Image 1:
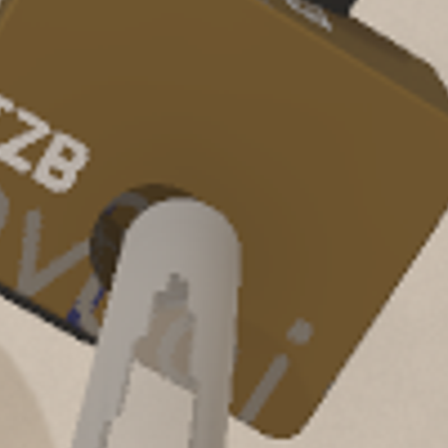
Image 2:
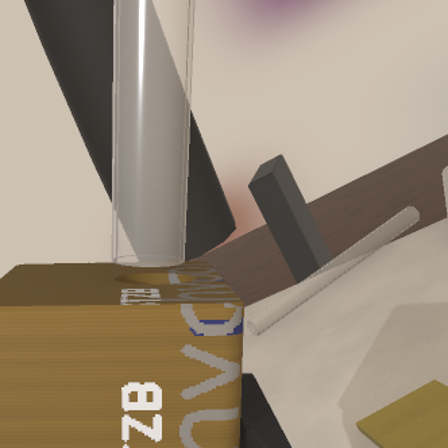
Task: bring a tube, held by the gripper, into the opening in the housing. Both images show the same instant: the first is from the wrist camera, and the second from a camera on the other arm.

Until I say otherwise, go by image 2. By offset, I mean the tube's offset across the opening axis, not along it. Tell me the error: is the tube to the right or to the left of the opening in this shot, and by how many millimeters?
To the left, 1.1 millimeters

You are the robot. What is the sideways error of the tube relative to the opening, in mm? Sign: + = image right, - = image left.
-1.1 mm

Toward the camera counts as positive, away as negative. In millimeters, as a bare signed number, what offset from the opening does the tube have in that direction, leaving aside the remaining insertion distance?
-2.1

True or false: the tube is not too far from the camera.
False

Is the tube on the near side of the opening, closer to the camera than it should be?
No

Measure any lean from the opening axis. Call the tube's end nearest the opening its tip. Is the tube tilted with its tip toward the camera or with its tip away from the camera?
It's tilted 3° with its tip away from the camera.

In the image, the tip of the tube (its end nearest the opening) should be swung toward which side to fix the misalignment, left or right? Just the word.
right

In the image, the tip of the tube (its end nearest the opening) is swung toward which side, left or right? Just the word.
left

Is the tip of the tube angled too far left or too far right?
Too far left
